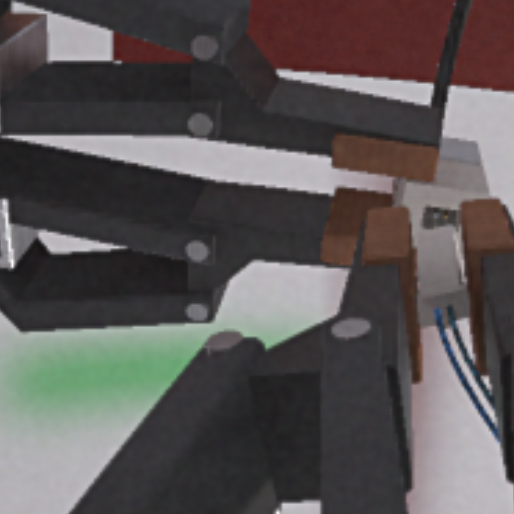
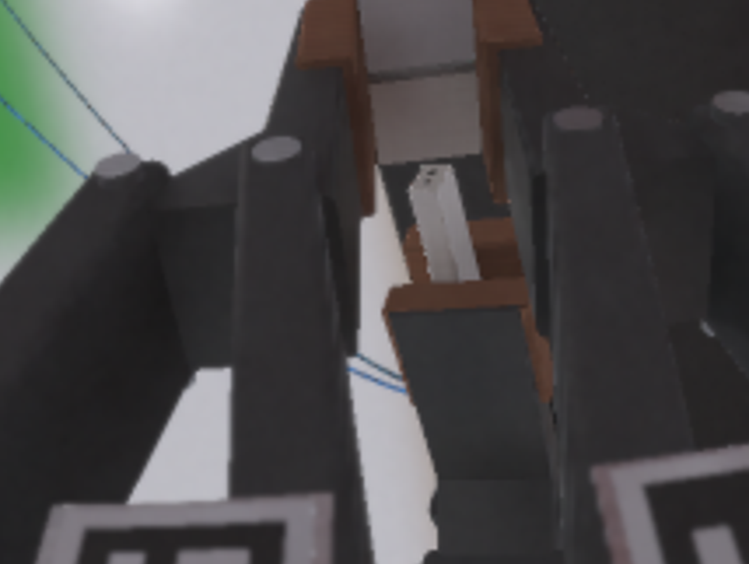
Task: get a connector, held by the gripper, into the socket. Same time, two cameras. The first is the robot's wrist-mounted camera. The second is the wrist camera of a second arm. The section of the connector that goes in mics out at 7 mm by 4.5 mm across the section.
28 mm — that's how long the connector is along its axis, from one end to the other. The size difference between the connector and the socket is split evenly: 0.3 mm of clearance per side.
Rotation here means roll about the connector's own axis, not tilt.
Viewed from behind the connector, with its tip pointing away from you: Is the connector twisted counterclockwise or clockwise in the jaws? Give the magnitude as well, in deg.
counterclockwise, 9°
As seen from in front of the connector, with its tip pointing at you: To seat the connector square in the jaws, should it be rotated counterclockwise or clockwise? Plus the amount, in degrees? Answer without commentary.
counterclockwise, 9°
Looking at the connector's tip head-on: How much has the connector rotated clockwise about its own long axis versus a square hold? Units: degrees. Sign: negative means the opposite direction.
9
